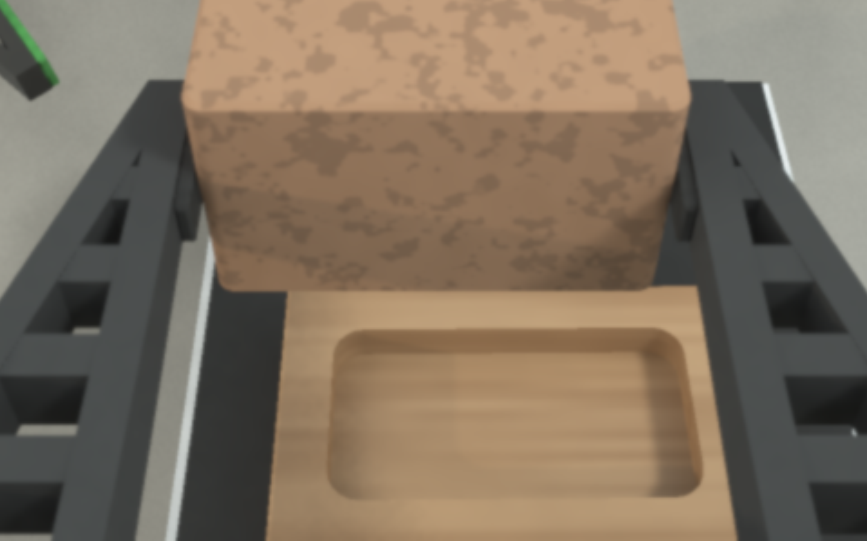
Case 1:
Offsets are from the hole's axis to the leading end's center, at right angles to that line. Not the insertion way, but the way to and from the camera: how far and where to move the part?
4 mm farther from the camera

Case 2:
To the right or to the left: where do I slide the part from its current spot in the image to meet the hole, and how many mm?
To the right, 9 mm

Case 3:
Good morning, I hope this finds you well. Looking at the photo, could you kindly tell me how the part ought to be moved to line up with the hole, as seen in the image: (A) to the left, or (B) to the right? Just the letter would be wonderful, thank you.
B

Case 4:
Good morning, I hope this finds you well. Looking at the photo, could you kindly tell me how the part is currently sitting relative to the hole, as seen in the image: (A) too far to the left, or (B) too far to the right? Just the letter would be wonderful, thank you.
A
